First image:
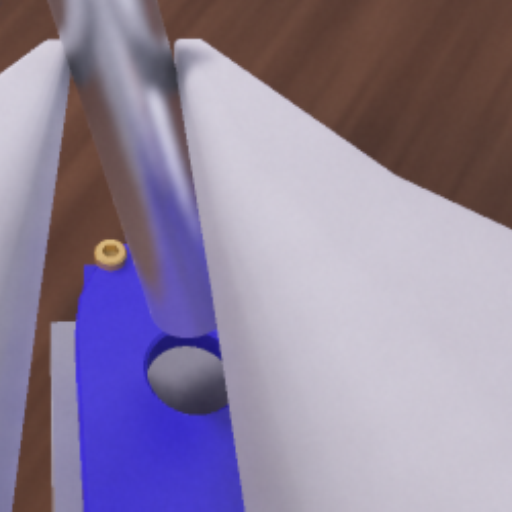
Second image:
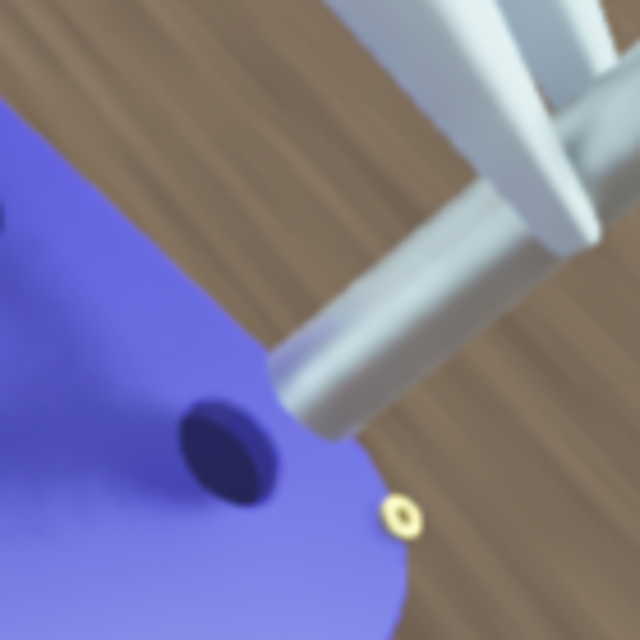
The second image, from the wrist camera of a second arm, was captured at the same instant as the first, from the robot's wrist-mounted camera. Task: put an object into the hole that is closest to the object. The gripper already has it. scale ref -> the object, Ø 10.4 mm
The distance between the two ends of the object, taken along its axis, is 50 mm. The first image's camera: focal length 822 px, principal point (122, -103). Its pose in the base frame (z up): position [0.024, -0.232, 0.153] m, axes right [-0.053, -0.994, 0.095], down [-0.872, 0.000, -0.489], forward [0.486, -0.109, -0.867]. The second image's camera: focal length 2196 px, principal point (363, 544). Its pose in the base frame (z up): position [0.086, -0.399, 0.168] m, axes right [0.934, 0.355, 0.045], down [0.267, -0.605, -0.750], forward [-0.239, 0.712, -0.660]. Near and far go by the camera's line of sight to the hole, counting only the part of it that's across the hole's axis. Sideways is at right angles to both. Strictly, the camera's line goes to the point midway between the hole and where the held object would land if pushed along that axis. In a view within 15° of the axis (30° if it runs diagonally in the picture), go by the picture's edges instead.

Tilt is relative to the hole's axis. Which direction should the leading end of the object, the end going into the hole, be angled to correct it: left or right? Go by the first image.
left

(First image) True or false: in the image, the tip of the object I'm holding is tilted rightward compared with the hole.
True

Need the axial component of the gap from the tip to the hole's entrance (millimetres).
10.9 mm

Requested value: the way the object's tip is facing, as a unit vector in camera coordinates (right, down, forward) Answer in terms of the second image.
[-0.71, 0.56, 0.43]

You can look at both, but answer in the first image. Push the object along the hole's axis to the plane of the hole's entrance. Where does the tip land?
(185, 363)

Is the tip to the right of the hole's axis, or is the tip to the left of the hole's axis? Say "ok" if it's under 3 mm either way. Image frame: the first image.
ok

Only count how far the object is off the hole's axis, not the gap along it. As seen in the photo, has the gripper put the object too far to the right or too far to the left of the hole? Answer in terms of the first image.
It has put it too far to the left.

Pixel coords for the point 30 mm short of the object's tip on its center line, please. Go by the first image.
(130, 91)

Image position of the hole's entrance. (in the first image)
(192, 368)

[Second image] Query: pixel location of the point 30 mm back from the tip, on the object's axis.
(556, 192)

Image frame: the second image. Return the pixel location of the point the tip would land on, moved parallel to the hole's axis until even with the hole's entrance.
(239, 452)

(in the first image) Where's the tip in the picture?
(192, 298)

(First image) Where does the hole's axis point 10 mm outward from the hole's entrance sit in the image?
(199, 308)

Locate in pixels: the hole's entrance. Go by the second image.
(231, 451)

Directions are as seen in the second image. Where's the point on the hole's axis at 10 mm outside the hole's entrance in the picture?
(293, 401)

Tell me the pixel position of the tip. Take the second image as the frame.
(308, 397)

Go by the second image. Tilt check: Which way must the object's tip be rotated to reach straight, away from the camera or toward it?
The tip must be rotated 16.7° away from the camera.

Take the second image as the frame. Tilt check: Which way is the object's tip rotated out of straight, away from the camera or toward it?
The tip is rotated 16.7° toward the camera.
